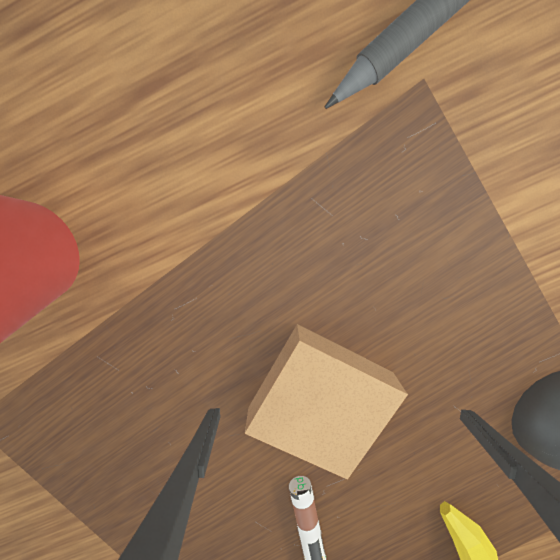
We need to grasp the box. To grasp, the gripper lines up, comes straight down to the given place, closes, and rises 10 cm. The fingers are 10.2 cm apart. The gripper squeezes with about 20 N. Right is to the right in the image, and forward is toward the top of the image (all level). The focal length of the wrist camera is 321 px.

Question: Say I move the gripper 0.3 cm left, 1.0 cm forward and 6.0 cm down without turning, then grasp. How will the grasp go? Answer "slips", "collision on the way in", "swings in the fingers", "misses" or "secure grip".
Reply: slips

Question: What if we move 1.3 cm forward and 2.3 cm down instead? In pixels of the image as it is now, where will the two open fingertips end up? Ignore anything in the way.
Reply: [227, 358] and [437, 359]

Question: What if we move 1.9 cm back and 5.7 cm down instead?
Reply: [238, 380] and [404, 381]

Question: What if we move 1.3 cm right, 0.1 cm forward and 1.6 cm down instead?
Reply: [254, 389] and [469, 390]

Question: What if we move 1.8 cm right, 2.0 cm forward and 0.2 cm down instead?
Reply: [262, 367] and [506, 369]

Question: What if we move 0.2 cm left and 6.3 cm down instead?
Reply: [234, 346] and [399, 347]

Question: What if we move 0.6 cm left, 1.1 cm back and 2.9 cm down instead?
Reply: [219, 395] and [415, 396]

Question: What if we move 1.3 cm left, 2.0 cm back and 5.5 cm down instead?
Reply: [216, 382] and [383, 383]
